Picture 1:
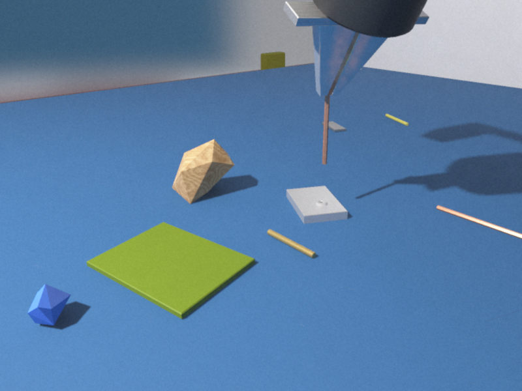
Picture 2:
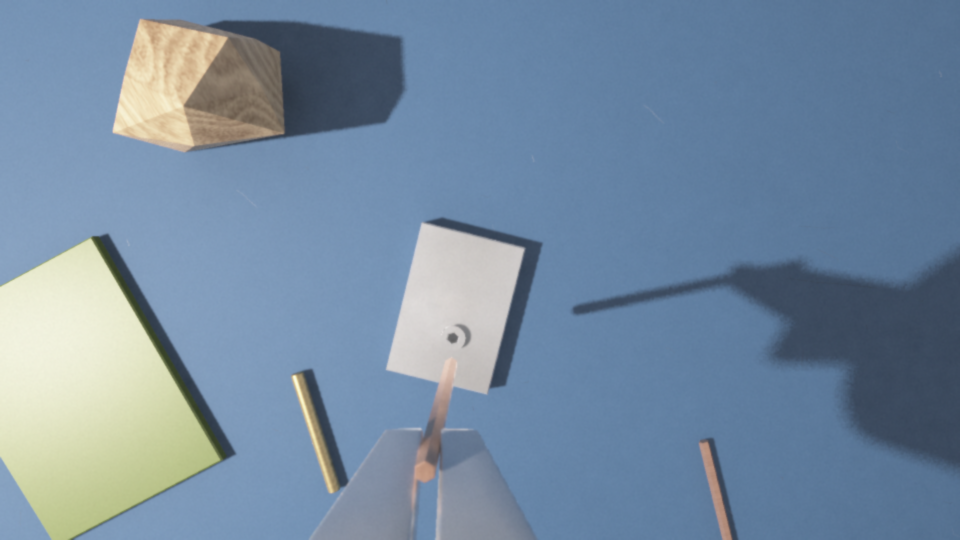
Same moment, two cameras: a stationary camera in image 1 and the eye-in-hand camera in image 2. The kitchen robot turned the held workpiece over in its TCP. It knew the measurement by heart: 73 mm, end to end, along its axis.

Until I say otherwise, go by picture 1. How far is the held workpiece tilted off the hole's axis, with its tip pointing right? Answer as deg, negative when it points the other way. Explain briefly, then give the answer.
Tip at (324, 163)
50 mm back along its center line: (327, 103)
If it were straight, that would be at (328, 103)
The difference has a component of 1.0 px left
At about 1.3 px/mm, that's 1.0 / 1.3 = 0.8 mm
Its rear end leans asin(0.8 / 50) = 1° that way, so its tip points right
Final answer: 1
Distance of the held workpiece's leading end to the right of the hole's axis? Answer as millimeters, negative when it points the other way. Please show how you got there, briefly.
Tip at (324, 163), hole at (321, 201)
Gap along the axis ≈ 34.9 mm
Pushed straight in, it lands at (322, 201)
Its miss has a component of 1.0 px right
Scale that way ≈ 1.17 px/mm
Offset = 1.0 / 1.17 = 0.9 mm
Final answer: 0.9
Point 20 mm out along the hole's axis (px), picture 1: (322, 180)
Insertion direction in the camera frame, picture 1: [0.01, 0.91, 0.42]
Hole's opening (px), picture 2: (452, 338)
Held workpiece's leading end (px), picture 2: (451, 363)
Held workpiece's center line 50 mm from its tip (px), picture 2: (436, 424)
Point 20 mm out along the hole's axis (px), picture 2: (450, 350)
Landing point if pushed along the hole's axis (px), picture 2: (455, 339)
